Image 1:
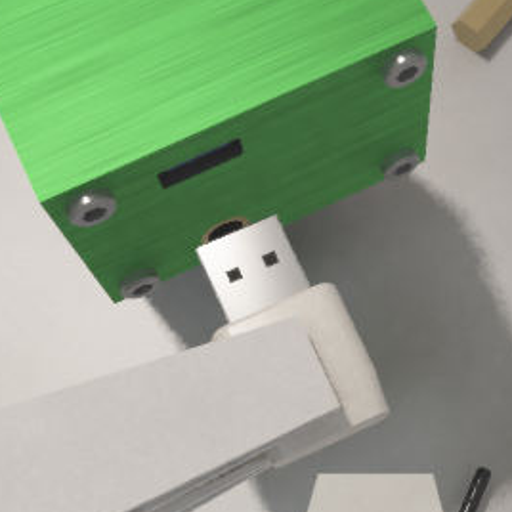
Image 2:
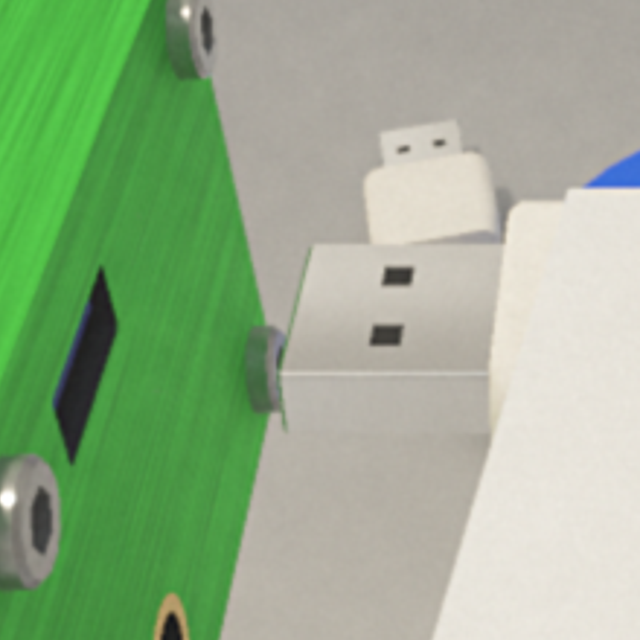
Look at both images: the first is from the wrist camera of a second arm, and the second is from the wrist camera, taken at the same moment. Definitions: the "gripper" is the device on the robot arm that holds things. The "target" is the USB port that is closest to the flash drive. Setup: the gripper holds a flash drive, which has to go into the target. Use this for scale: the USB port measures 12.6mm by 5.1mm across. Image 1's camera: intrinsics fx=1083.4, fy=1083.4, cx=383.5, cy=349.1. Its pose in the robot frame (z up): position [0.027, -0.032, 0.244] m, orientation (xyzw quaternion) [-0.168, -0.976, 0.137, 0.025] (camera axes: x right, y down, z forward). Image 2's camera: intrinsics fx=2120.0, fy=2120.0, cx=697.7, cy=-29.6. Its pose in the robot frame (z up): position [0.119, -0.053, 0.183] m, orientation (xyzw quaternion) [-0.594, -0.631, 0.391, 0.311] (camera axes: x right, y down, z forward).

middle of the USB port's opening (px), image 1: [201, 163]
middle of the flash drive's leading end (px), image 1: [236, 235]
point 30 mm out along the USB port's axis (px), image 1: [292, 346]
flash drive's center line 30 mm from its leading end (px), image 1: [328, 432]
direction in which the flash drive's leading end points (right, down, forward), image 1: [-0.43, -0.89, 0.18]
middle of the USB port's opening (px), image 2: [86, 362]
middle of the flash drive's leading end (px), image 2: [297, 335]
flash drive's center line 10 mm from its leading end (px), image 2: [469, 335]
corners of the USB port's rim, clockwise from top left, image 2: [101, 260], [119, 326], [71, 471], [51, 401]
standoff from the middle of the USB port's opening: 1.3 cm
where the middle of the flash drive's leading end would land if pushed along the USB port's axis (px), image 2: [83, 351]
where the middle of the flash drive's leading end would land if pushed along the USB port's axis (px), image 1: [199, 161]
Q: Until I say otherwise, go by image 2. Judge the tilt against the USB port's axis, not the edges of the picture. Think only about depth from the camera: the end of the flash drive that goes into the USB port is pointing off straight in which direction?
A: Toward the camera
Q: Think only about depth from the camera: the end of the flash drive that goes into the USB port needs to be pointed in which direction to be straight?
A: Away from the camera
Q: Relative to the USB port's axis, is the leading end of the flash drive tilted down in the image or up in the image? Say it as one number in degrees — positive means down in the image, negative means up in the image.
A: -4
